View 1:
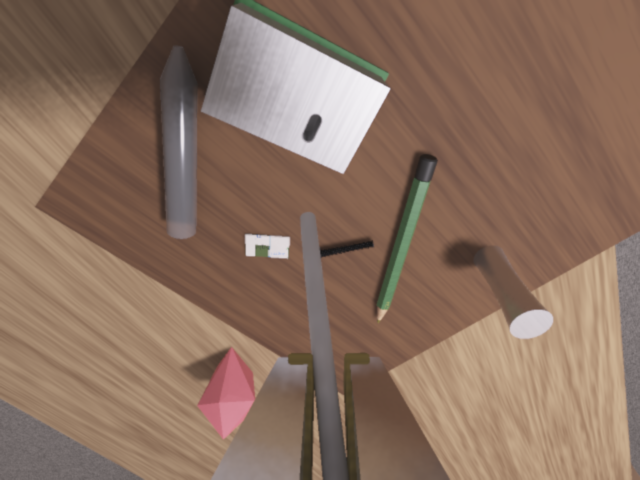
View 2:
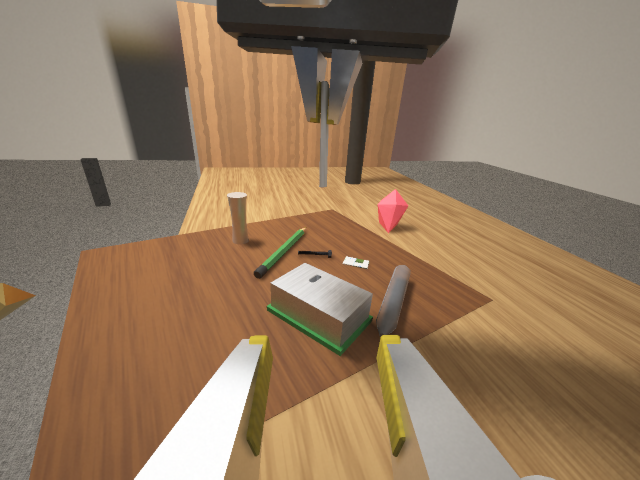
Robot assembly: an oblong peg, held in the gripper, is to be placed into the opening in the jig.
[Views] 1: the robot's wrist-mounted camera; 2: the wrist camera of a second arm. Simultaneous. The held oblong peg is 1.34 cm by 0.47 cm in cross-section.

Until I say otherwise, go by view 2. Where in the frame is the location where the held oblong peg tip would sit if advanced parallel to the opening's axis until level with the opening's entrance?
[317, 276]
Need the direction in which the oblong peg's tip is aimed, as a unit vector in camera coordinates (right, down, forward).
[-0.02, 0.96, 0.26]
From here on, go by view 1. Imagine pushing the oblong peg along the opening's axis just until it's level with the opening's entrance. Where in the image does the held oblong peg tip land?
[309, 134]
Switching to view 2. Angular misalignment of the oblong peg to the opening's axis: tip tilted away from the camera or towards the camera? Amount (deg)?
13 deg towards
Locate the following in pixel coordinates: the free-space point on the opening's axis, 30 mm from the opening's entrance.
[317, 250]
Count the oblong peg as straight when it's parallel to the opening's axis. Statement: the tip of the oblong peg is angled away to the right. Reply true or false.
true
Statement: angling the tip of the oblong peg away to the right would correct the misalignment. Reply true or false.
false
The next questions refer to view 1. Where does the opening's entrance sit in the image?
[311, 128]
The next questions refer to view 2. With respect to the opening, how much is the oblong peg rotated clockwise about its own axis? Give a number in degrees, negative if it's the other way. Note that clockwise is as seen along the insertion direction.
-27
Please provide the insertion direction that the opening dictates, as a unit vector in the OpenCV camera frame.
[-0.05, 0.88, 0.47]
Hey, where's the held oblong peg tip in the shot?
[323, 186]
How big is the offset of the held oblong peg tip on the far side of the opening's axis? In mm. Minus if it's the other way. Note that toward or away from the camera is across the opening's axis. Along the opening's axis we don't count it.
3
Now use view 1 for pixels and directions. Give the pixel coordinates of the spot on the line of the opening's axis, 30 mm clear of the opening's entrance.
[312, 151]
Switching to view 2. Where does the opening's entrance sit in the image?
[315, 278]
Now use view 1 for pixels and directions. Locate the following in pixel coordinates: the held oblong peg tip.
[308, 227]
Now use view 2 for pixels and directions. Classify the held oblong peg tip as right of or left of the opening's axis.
Right
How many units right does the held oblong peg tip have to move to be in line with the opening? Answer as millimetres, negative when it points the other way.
-2
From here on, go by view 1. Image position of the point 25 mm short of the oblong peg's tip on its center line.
[315, 291]
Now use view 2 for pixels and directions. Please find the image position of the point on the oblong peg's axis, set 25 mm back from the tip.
[323, 154]
